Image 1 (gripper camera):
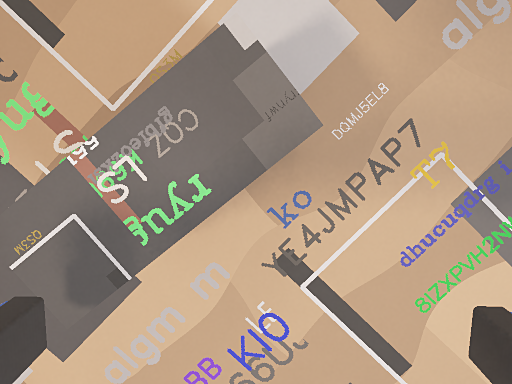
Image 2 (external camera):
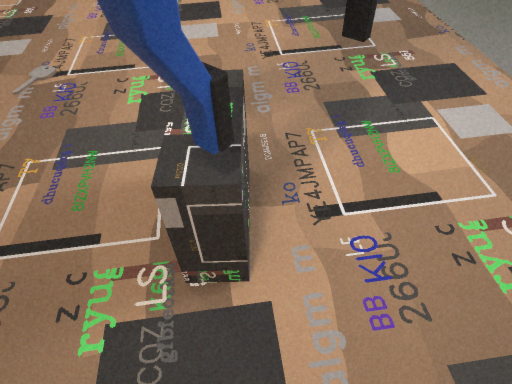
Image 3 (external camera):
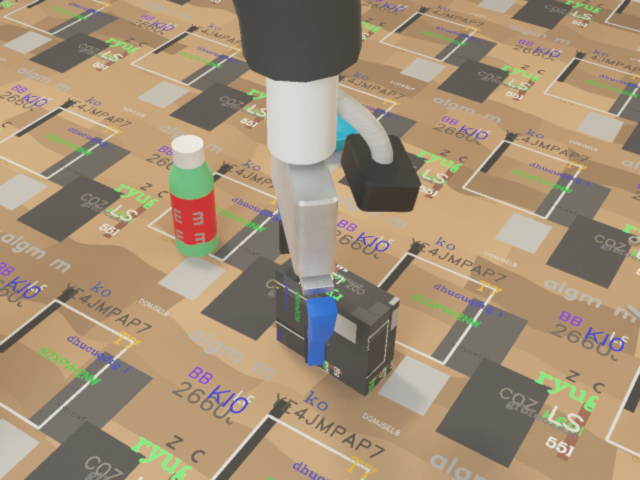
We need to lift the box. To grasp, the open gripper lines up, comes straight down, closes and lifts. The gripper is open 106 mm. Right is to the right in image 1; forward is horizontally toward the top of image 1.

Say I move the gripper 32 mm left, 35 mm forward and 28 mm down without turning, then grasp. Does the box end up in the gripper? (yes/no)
yes
